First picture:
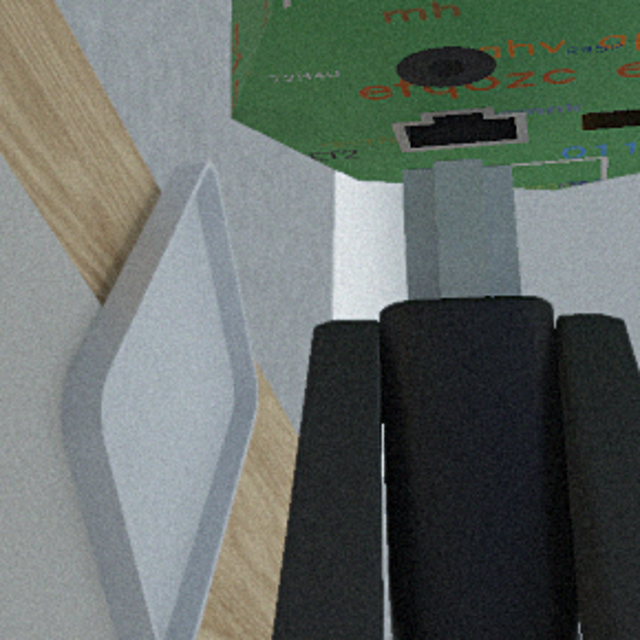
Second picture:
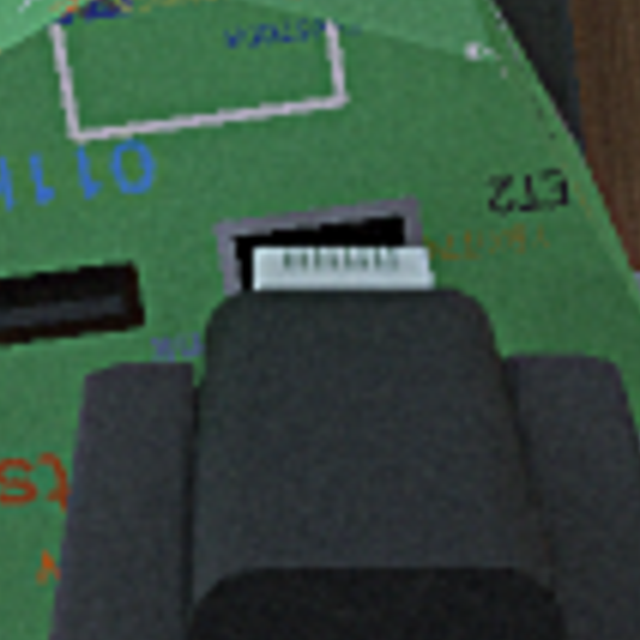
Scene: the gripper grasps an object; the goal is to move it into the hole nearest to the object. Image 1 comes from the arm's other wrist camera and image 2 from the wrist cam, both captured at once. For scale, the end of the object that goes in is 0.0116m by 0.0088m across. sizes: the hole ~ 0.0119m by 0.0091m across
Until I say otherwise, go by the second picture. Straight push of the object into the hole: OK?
Not yet. Roll the object 7° counterclockwise, as seen from its tail end. Move the object 1 mm left. Then push it straight in.
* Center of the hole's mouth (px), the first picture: (461, 132)
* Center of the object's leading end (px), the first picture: (455, 175)
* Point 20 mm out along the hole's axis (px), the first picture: (472, 312)
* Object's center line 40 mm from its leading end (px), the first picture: (479, 564)
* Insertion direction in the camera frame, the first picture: [-0.04, -0.93, 0.36]
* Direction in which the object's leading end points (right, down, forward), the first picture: [-0.04, -0.93, 0.36]
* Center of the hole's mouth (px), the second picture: (324, 270)
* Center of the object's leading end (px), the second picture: (339, 291)
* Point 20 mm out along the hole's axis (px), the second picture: (333, 393)
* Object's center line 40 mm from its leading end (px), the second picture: (367, 598)
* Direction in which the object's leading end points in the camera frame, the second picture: [0.02, -0.28, 0.96]
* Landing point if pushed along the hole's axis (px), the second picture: (337, 265)
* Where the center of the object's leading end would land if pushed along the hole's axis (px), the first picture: (453, 134)
